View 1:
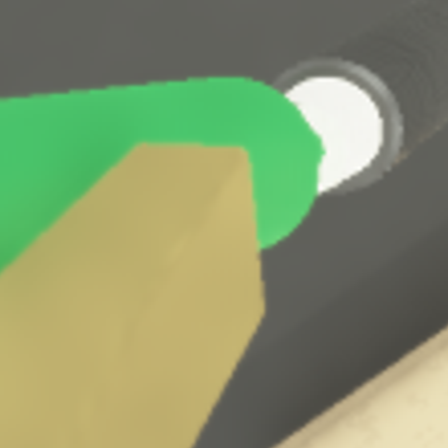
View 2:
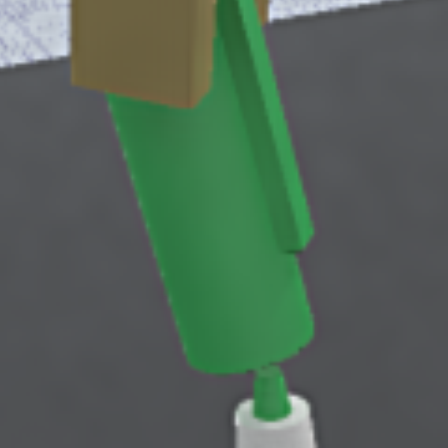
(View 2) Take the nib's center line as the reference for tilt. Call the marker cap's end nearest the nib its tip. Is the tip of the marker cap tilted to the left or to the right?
The tip is tilted to the right.
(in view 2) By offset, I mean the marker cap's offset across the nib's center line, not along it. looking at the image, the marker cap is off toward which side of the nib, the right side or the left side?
the left side
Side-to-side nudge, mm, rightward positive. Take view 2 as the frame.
1.4 mm
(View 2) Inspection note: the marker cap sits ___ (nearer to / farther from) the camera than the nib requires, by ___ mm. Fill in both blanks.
Nearer to, 1.4 mm
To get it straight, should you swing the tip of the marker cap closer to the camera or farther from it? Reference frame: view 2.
farther
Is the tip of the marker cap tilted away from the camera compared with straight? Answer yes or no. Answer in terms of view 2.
no
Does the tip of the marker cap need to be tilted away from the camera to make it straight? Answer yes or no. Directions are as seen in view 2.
yes
